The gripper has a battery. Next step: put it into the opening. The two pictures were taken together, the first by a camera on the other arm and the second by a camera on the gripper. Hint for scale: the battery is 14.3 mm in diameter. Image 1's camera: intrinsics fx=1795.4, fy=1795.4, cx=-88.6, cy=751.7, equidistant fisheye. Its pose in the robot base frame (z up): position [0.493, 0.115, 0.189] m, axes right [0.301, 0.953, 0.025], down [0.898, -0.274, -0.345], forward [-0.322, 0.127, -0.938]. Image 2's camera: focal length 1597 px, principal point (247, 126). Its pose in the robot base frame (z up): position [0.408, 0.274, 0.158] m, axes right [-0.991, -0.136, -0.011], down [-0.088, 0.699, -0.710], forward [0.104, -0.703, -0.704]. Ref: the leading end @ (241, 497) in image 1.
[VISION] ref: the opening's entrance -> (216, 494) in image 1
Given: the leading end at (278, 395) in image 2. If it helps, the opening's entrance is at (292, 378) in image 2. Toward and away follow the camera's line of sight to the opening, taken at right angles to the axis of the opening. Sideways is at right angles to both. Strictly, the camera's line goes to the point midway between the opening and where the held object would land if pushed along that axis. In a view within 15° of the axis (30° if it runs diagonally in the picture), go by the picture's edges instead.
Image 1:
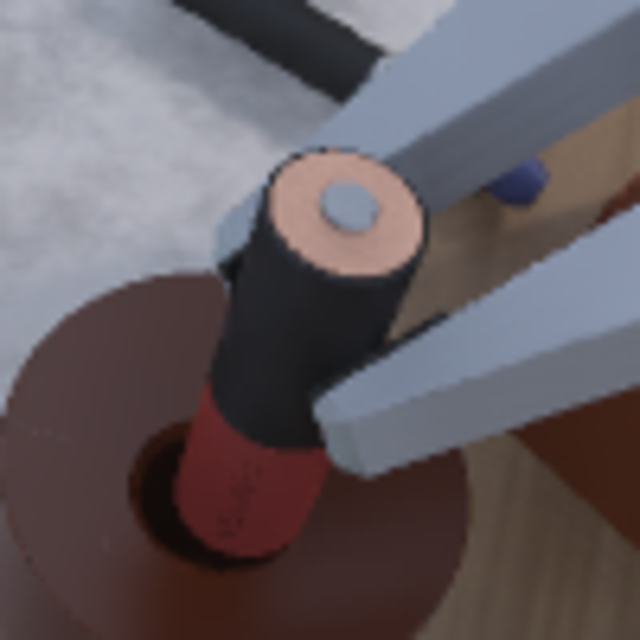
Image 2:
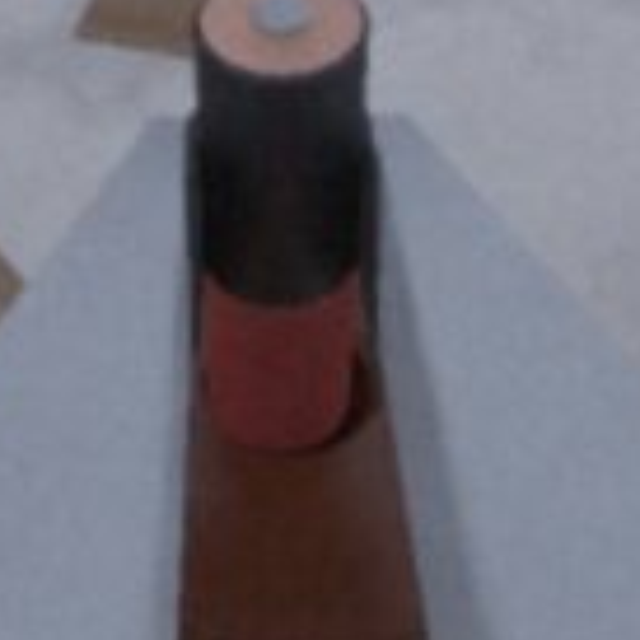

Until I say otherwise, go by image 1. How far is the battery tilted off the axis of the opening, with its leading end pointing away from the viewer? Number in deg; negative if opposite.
0
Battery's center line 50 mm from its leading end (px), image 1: (347, 212)
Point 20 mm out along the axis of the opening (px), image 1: (252, 395)
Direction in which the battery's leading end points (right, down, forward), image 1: [-0.01, 0.34, 0.94]
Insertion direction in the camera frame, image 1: [-0.03, 0.35, 0.94]
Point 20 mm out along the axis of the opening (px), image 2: (294, 251)
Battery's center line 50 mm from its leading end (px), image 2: (281, 19)
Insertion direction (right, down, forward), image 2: [0.01, 0.71, 0.70]
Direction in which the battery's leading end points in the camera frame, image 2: [0.01, 0.72, 0.70]
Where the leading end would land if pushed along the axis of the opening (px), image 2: (278, 396)
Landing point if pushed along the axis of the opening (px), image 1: (241, 498)
